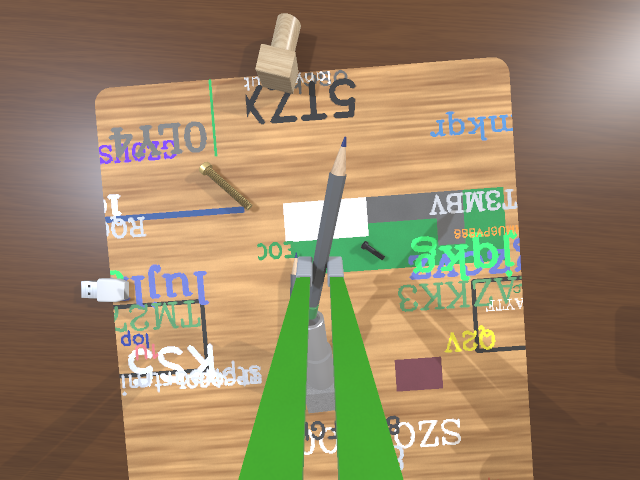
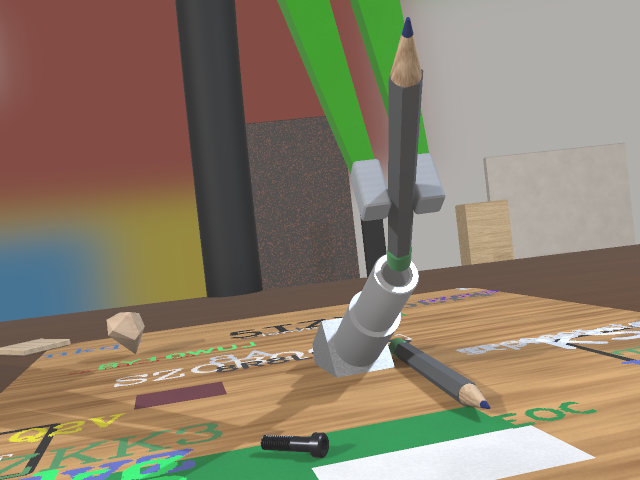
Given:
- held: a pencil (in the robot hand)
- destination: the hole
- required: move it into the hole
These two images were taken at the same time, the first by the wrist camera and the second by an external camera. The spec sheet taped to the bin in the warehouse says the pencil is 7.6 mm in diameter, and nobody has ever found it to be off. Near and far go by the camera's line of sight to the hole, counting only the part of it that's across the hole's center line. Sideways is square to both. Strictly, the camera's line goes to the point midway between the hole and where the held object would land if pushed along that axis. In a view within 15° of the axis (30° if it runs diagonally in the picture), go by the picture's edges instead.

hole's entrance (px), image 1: x=310, y=318
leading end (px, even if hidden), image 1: x=309, y=315
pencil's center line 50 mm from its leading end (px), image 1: x=324, y=243
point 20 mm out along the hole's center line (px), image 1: x=306, y=293
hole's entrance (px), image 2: x=396, y=272
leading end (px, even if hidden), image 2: x=399, y=262
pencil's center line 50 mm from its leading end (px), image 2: x=402, y=173
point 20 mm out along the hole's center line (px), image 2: x=414, y=240
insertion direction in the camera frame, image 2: [-0.17, 0.53, 0.83]
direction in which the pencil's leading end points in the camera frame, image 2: [0.08, 0.49, 0.87]
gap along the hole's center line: 4.0 mm
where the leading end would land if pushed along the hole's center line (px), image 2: x=395, y=268
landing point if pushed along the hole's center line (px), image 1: x=310, y=320

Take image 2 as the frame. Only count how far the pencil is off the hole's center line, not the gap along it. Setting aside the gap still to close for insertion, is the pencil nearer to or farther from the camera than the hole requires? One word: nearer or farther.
farther

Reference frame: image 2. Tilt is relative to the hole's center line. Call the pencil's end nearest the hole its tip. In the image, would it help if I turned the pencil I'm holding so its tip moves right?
No

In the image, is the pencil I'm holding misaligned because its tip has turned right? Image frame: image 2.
Yes

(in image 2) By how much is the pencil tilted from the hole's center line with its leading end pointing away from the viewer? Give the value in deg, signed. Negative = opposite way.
10

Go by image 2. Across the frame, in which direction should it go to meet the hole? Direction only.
right

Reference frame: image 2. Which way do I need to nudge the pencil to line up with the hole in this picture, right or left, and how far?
Right, 1.0 mm

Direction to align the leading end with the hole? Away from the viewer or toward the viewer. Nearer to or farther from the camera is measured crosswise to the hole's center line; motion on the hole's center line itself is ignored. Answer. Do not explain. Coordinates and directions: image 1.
away

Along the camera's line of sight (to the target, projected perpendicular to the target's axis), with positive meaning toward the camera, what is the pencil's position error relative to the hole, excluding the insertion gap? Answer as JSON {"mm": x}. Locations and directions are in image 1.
{"mm": 1.6}
